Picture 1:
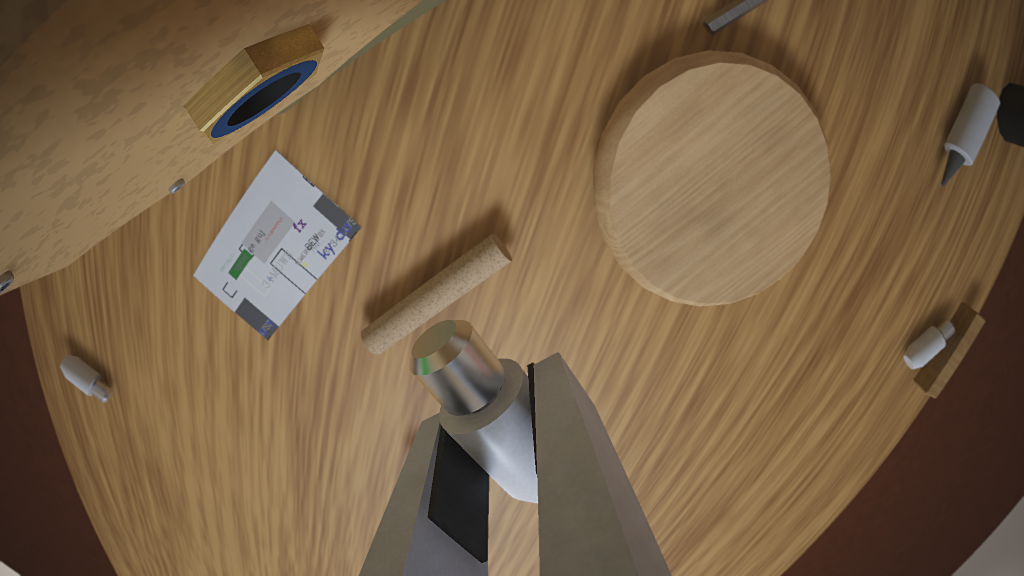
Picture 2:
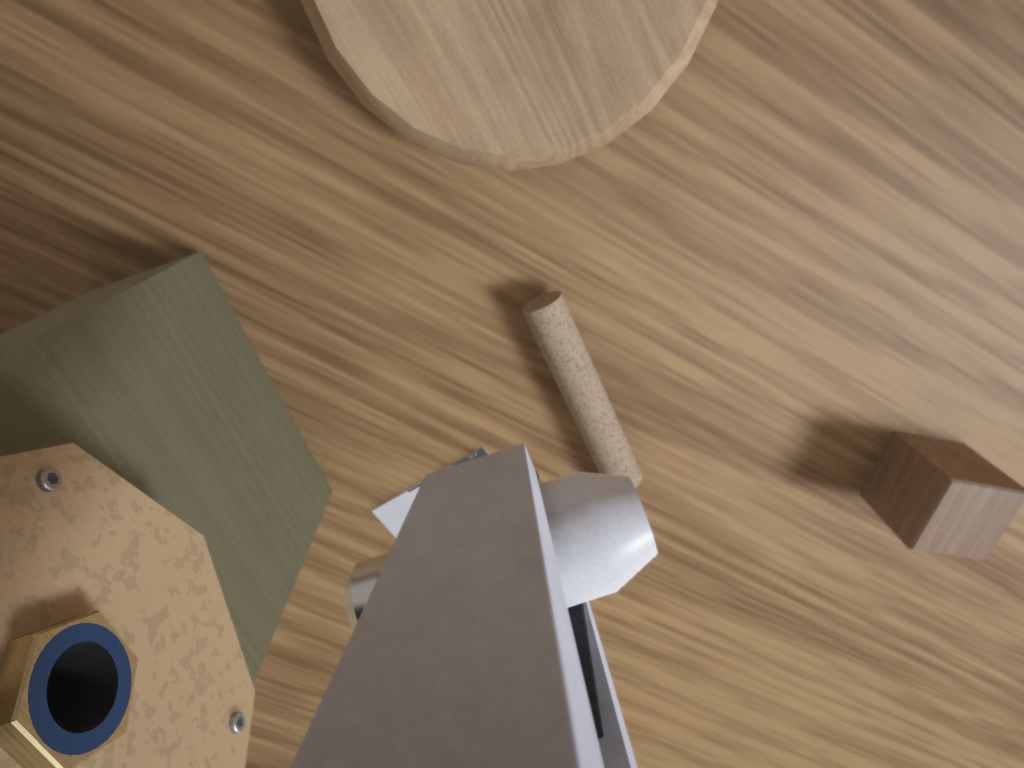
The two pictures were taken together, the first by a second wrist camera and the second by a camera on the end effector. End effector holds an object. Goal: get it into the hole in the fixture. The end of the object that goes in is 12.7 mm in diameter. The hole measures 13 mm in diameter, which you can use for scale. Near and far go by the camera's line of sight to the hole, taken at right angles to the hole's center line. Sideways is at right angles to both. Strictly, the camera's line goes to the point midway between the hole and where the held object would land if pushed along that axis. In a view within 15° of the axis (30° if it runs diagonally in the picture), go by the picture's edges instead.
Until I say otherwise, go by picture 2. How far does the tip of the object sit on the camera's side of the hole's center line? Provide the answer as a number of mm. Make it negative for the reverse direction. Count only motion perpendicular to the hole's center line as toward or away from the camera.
0
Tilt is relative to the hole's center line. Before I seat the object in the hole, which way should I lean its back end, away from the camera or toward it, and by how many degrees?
Toward the camera, by 3 degrees.
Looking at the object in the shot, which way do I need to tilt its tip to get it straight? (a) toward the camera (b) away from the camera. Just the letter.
b
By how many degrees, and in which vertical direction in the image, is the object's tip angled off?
3° down
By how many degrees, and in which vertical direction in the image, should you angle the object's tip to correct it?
3° up
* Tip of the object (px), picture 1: (433, 338)
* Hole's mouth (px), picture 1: (263, 99)
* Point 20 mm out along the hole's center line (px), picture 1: (337, 208)
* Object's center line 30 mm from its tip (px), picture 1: (524, 446)
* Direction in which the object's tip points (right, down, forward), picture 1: [-0.51, -0.74, -0.44]
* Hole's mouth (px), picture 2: (84, 685)
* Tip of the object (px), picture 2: (358, 608)
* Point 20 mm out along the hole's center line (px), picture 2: (200, 653)
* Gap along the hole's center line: 46 mm
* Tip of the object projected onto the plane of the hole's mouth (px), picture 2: (84, 685)
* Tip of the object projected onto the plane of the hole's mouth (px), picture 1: (264, 98)
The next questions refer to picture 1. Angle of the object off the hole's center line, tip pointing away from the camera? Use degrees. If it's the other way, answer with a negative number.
-3
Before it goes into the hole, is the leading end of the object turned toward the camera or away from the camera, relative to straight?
toward
